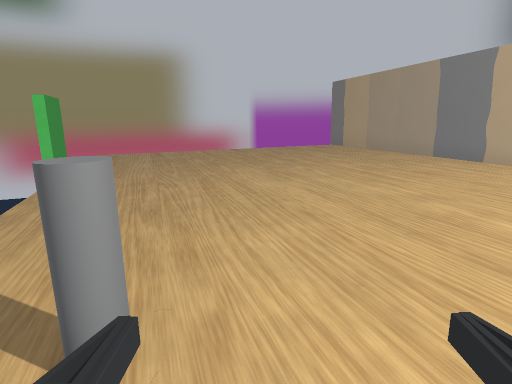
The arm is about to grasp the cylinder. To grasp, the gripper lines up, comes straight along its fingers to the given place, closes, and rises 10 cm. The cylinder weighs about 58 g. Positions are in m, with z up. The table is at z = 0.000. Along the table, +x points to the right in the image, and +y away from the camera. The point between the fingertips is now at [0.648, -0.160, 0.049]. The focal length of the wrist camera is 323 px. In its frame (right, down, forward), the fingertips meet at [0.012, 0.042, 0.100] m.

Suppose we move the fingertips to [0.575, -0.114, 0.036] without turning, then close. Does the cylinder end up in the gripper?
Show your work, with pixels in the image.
Open fingertips: [19, 292] and [227, 289]
Their height above the table: 0.036 m
Way in: clear.
The fingers overlap it by 0.016 m from their tips.
Width at the pads: 0.028 m
Once gripped, the pads press on it head-on.
Weight: about 58 g
Center of mass: [88, 267]
The pads can hold that.
Answer: Yes.
